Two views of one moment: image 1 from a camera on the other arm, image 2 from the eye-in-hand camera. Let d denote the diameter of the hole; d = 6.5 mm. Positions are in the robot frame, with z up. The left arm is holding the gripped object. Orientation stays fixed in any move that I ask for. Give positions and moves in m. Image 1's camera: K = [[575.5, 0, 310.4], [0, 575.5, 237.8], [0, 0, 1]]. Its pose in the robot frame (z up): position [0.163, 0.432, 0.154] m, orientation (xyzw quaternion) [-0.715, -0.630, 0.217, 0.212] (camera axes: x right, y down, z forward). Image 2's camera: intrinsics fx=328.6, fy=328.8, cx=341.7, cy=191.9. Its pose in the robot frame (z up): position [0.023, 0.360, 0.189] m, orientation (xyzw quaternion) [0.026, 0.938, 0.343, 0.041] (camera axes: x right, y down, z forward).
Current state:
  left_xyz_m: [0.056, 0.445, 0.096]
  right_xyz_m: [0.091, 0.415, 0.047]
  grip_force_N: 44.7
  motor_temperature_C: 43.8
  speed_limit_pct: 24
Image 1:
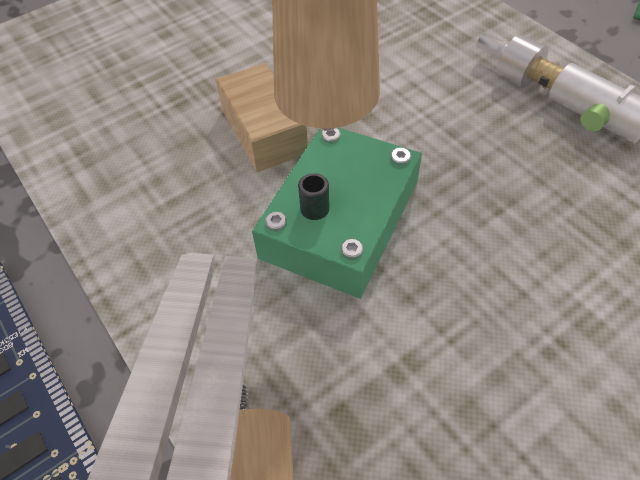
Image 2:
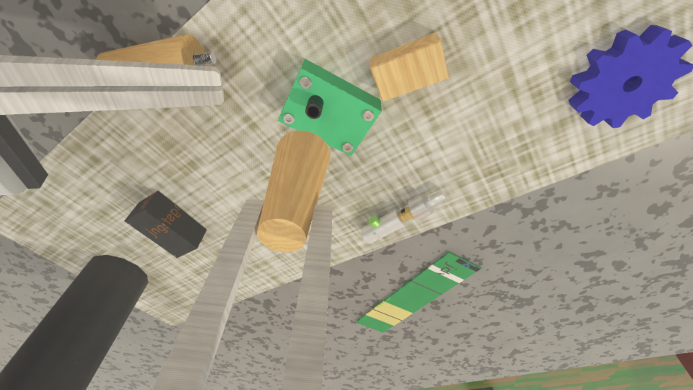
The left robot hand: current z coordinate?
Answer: 0.096 m
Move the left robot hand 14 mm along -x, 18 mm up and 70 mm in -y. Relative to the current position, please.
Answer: [-0.014, -0.070, 0.018]
